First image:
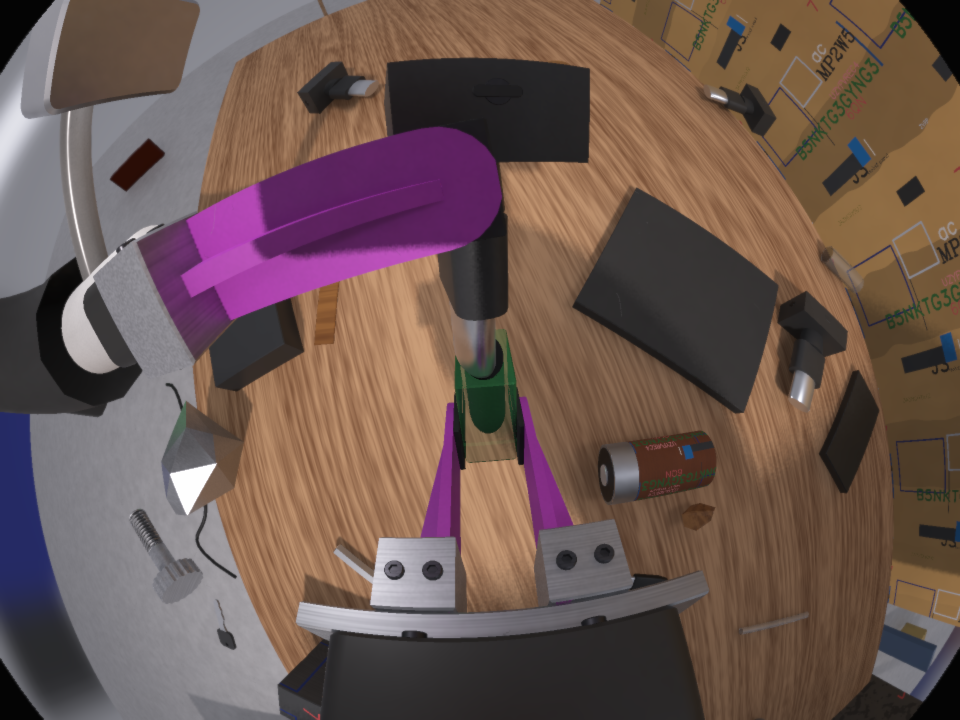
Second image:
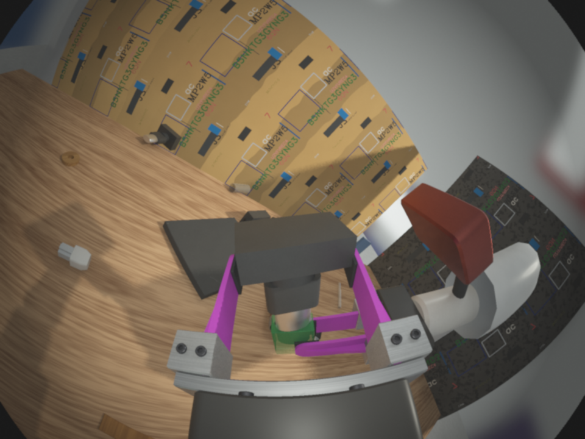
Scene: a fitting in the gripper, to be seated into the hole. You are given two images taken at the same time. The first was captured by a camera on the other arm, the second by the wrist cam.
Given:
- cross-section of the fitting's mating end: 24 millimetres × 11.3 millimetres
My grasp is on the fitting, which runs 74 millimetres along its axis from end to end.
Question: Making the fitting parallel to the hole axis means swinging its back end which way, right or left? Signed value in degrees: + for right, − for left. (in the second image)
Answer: -2
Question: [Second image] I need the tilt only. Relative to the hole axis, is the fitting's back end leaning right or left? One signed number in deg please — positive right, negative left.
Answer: 2
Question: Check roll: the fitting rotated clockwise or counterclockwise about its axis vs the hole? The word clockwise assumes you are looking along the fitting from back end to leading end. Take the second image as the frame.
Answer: Counterclockwise
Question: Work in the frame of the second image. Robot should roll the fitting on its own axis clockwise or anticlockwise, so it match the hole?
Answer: clockwise
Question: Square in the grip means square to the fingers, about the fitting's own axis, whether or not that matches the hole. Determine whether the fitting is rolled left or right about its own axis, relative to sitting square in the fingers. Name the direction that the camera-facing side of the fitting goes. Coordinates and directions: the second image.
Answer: Right
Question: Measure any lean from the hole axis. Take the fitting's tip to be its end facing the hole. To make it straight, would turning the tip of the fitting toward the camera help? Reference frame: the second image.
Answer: No
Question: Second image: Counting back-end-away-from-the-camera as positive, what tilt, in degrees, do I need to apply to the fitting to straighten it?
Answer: -2 degrees
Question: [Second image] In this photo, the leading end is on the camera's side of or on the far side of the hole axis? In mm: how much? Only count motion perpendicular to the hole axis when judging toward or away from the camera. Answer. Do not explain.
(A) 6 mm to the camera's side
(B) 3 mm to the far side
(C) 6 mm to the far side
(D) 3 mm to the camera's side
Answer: D
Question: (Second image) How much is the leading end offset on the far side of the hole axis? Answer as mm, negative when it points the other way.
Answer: -3
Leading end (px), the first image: [474, 354]
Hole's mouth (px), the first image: [482, 354]
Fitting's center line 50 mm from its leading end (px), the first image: [463, 181]
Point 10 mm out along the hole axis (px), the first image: [480, 325]
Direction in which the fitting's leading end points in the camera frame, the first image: [0.04, 0.79, 0.62]
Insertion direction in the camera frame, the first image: [0.08, 0.81, 0.59]
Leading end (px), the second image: [293, 324]
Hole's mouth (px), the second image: [292, 322]
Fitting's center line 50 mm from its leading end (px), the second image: [292, 268]
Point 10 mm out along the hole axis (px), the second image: [291, 313]
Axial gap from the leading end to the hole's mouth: 1 mm
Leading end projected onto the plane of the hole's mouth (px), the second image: [293, 325]
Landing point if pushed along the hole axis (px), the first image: [474, 356]
